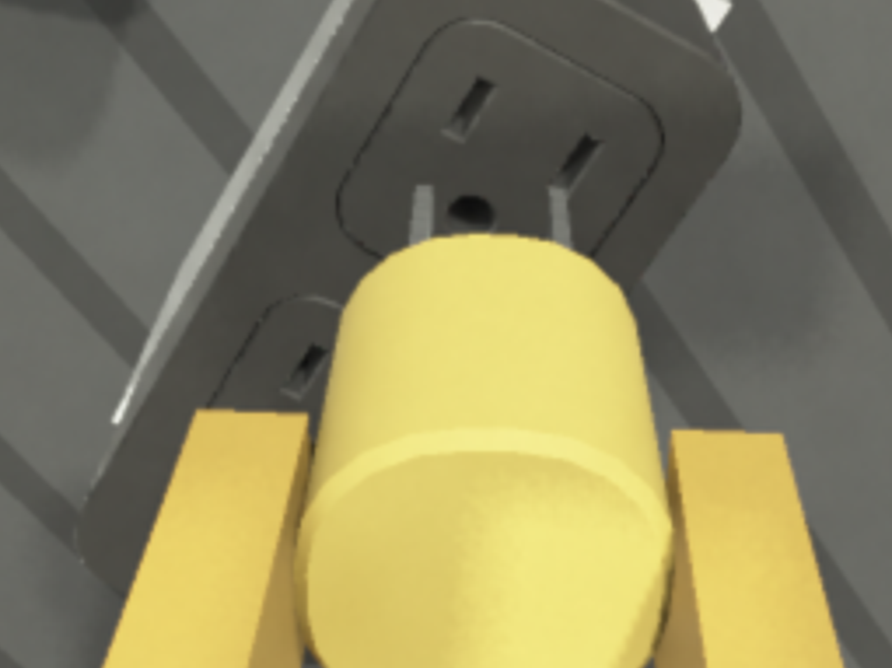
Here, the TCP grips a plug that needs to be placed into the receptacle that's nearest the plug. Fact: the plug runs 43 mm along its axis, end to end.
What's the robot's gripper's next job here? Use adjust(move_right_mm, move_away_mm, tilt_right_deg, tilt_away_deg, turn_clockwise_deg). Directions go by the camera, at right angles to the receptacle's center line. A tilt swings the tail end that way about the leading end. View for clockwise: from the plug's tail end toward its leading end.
adjust(1.1, -4.1, 0, 0, 28)
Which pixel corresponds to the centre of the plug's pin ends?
(487, 260)
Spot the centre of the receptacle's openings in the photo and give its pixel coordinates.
(498, 176)
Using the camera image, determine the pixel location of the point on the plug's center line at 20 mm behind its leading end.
(486, 383)
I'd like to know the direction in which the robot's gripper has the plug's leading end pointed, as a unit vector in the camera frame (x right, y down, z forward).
[-0.02, -0.39, 0.92]
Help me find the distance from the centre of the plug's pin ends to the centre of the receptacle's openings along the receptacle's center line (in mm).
10.3
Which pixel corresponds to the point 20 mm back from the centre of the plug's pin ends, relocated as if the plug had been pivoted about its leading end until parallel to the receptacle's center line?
(486, 383)
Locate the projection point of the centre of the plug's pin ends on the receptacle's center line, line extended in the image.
(498, 223)
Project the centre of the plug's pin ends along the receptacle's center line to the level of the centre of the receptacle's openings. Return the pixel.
(488, 210)
